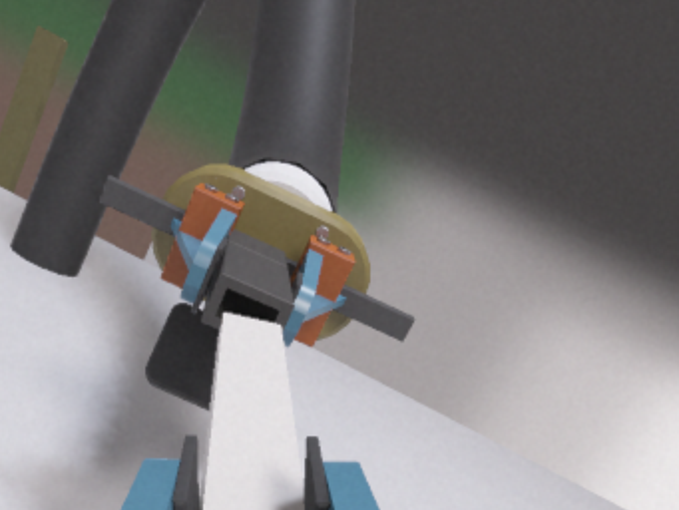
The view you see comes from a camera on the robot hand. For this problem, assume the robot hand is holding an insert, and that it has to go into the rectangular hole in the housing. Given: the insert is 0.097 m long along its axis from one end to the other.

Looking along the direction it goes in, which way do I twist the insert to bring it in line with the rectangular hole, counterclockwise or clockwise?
Twist it 11.0° clockwise.
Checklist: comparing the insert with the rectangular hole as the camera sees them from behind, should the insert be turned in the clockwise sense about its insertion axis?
Yes
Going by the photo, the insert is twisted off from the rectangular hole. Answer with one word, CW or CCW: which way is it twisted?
CCW
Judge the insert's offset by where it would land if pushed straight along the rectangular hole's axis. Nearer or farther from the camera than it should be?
nearer
